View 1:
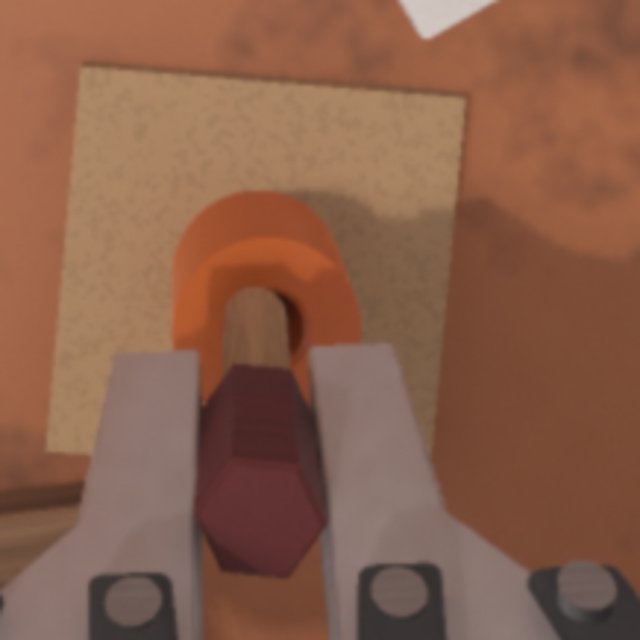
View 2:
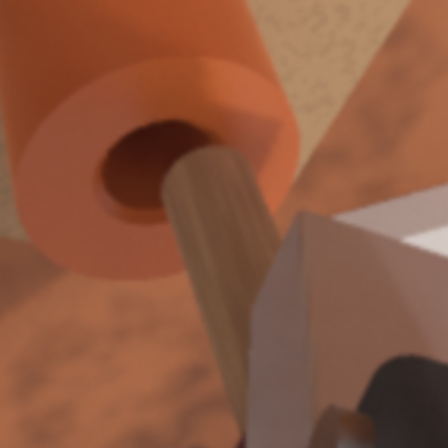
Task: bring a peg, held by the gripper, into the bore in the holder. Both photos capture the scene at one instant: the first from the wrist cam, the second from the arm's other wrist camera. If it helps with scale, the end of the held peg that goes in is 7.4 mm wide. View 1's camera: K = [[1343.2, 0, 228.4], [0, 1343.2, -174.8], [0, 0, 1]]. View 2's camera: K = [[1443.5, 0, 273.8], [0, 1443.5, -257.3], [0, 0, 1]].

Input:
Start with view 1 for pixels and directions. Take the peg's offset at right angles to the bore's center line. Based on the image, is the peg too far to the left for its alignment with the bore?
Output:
Yes

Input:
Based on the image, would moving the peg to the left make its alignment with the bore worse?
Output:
Yes

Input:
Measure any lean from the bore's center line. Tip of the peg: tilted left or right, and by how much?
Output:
Right by 3°

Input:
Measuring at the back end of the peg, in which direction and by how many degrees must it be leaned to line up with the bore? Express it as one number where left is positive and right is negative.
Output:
-3°

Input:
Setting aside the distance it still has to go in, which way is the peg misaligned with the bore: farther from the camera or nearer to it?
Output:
Nearer

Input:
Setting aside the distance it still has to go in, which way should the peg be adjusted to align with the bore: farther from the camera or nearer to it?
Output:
Farther

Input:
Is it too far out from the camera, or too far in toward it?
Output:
Too far in toward the camera, 3.1 mm.
